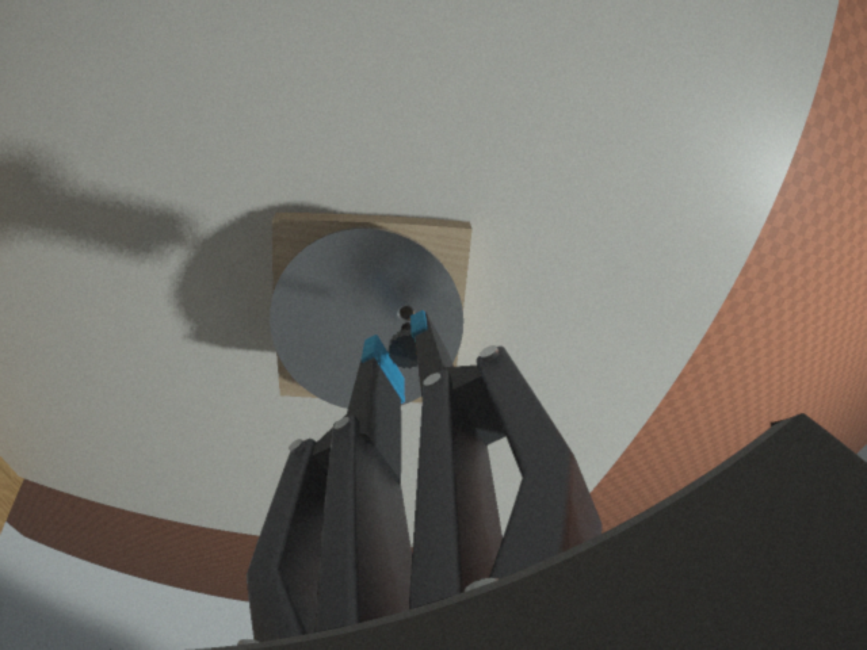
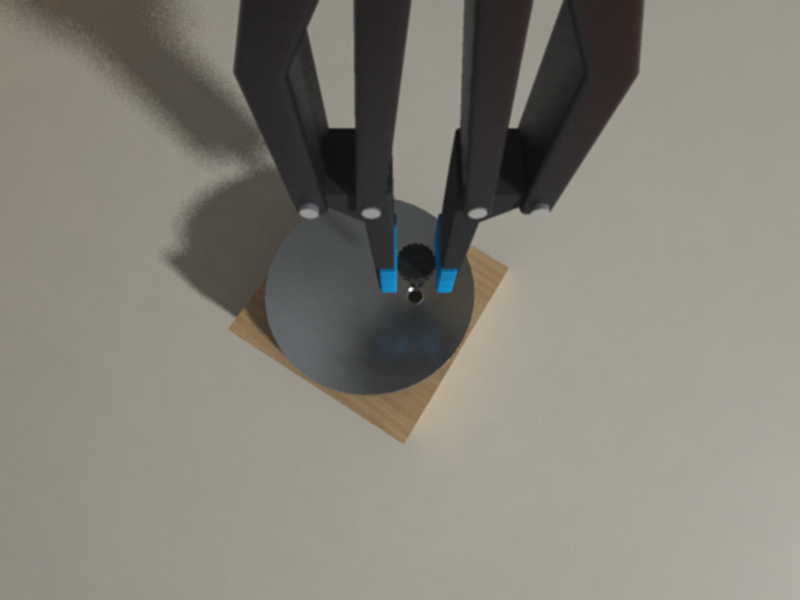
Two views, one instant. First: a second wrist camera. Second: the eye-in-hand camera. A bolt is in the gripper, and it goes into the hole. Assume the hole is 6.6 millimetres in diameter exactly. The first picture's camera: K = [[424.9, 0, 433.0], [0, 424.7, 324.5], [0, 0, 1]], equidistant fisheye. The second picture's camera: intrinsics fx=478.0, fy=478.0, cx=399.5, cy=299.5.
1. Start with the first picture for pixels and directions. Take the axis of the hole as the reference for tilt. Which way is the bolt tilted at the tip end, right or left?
Right
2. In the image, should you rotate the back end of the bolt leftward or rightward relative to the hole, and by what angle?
Rightward, 2.4°
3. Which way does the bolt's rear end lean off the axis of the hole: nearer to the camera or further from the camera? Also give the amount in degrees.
1.2 degrees further
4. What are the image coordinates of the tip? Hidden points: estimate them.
(407, 328)
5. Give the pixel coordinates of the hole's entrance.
(406, 313)
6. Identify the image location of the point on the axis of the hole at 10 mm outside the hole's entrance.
(406, 320)
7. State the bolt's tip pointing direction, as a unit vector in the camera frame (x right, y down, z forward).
[-0.04, -0.38, 0.92]
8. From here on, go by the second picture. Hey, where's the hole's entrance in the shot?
(415, 295)
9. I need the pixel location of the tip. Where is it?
(416, 282)
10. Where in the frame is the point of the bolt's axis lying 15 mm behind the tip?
(416, 268)
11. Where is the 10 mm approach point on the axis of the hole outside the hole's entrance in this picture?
(415, 288)
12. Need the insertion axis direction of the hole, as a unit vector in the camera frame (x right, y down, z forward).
[0.00, 0.31, 0.95]
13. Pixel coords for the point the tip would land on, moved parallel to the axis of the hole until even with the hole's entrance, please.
(415, 296)
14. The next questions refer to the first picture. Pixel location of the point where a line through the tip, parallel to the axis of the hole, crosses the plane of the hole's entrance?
(406, 313)
